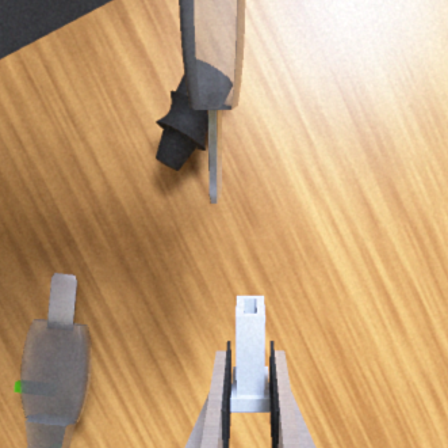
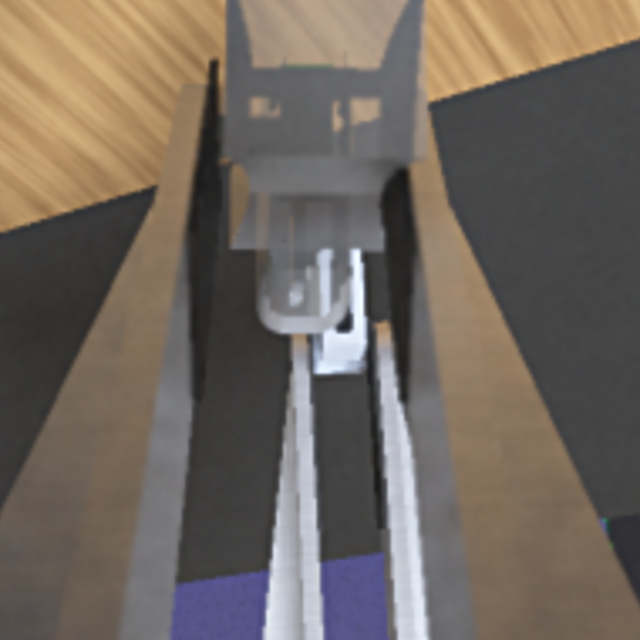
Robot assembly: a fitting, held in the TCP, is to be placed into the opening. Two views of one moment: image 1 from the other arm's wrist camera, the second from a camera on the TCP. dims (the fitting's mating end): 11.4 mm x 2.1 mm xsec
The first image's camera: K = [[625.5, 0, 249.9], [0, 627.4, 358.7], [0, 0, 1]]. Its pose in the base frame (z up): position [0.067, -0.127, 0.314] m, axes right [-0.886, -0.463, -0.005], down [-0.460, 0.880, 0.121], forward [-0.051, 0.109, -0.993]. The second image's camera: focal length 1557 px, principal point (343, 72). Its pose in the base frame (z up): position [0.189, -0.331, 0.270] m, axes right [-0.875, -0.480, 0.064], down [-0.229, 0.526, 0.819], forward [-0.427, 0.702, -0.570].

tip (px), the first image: (215, 200)
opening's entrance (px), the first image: (250, 305)
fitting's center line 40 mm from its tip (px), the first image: (214, 14)
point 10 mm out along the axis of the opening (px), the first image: (250, 268)
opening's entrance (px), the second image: (342, 296)
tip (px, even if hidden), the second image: (294, 270)
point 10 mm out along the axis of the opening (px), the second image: (344, 286)
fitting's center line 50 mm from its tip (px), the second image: (304, 201)
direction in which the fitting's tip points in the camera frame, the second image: [-0.06, 0.29, 0.95]
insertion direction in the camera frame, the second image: [-0.04, 0.31, 0.95]
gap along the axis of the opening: 27 mm
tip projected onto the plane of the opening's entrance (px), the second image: (293, 299)
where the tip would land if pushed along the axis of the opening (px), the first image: (218, 305)
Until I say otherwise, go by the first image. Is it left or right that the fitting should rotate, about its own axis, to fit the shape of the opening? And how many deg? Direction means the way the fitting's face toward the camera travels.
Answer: right, 3°
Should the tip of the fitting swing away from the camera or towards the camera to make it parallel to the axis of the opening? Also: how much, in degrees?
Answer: towards, 1°
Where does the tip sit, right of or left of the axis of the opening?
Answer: left
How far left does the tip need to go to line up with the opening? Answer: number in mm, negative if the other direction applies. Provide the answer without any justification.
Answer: -9
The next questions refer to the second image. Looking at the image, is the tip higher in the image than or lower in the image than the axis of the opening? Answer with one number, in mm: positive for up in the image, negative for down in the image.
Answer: -1
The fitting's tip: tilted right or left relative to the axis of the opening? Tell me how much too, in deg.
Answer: left, 1°
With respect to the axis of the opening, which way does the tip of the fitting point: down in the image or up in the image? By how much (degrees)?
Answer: up, 1°
